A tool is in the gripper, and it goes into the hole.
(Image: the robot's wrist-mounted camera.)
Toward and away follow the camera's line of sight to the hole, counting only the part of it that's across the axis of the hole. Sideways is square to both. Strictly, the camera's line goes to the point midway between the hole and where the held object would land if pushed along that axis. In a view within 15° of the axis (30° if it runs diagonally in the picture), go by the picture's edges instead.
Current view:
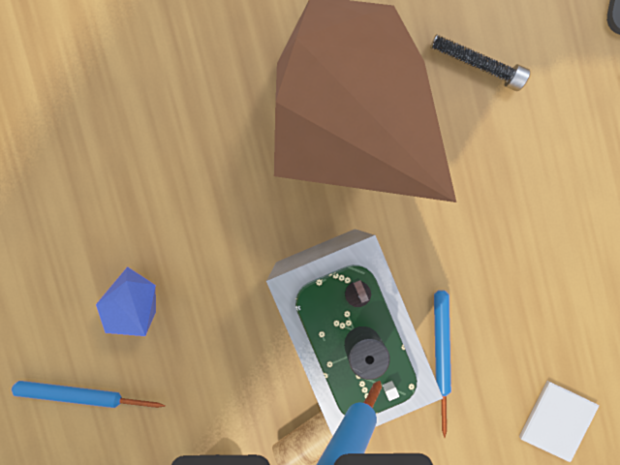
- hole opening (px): (369, 359)
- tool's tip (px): (379, 381)
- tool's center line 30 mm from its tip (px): (349, 441)
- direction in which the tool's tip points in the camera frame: [0.32, -0.05, 0.95]
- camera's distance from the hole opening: 12.7 cm
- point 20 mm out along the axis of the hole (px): (383, 389)
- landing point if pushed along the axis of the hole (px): (372, 366)
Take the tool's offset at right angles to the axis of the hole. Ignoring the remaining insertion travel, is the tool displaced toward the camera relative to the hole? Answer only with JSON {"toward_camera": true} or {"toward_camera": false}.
{"toward_camera": false}
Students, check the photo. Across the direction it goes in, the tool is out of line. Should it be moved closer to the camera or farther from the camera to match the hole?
Closer
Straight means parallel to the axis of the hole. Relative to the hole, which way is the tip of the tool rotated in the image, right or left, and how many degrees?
Right, 18.2 degrees
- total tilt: 19.8°
